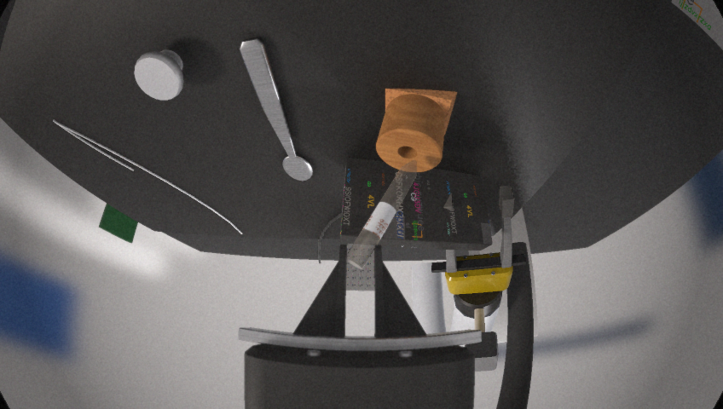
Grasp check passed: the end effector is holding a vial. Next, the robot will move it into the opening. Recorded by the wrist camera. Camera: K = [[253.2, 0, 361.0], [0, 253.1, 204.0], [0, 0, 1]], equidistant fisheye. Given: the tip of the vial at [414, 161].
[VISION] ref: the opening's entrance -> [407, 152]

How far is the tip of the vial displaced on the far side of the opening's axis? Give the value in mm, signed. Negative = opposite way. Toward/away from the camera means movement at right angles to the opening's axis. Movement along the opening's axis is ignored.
-3
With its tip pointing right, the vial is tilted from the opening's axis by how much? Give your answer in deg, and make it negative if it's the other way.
16
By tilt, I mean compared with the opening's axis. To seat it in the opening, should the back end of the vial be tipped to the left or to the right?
right
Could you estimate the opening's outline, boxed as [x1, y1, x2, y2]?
[397, 146, 417, 158]
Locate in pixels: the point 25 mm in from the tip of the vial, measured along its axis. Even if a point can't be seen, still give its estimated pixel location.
[395, 194]
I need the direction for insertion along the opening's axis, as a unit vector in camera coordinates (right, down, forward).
[0.25, -0.88, 0.41]
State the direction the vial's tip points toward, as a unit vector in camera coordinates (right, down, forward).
[0.51, -0.78, 0.35]
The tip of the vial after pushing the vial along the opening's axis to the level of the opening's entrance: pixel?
[416, 151]
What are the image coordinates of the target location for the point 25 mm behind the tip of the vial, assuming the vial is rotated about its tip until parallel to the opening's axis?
[407, 199]
